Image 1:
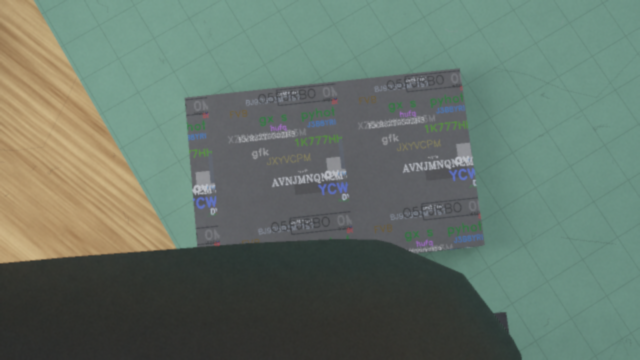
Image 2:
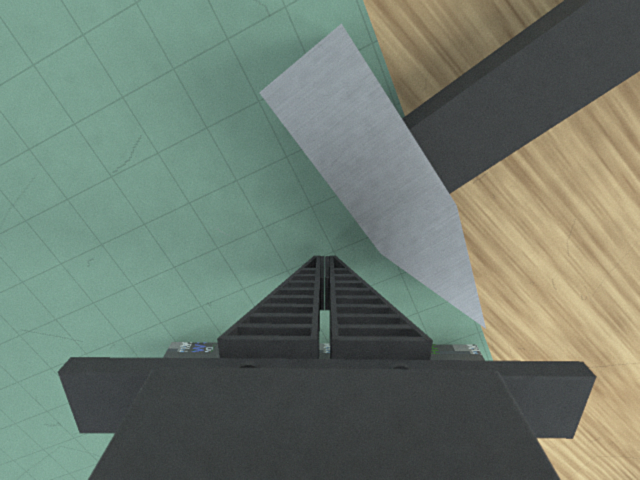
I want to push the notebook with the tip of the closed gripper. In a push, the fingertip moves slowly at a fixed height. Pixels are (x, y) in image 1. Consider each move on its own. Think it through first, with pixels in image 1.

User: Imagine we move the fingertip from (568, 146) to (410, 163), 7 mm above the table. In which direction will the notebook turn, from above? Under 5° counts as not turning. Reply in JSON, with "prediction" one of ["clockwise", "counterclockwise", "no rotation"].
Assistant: Center of mass: (332, 172)
The line of the push goes through the center of mass.
That leaves almost no lever to turn it.
Answer: {"prediction": "no rotation"}

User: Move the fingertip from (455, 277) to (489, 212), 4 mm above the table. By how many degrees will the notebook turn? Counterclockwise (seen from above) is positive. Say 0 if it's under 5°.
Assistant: Center of mass: (332, 172)
Looking along the push, its line passes 78 mm right of the center of mass.
Pushing on the right turns it counterclockwise.
Answer: 14

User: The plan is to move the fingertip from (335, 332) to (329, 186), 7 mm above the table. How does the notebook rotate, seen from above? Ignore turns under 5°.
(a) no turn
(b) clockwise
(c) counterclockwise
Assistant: Center of mass: (332, 172)
Looking along the push, its line passes 2 mm left of the center of mass.
That leaves almost no lever to turn it.
Answer: a

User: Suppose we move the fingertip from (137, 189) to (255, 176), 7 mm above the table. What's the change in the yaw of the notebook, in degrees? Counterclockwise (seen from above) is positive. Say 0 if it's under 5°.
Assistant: Center of mass: (332, 172)
Looking along the push, its line passes 2 mm left of the center of mass.
That leaves almost no lever to turn it.
Answer: 0

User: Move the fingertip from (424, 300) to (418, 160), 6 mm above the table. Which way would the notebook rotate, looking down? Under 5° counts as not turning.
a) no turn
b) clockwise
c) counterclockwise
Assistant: Center of mass: (332, 172)
Looking along the push, its line passes 43 mm right of the center of mass.
Pushing on the right turns it counterclockwise.
Answer: c

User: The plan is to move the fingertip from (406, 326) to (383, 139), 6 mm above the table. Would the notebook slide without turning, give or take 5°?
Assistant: Center of mass: (332, 172)
Looking along the push, its line passes 27 mm right of the center of mass.
Pushing on the right turns it counterclockwise.
Answer: No
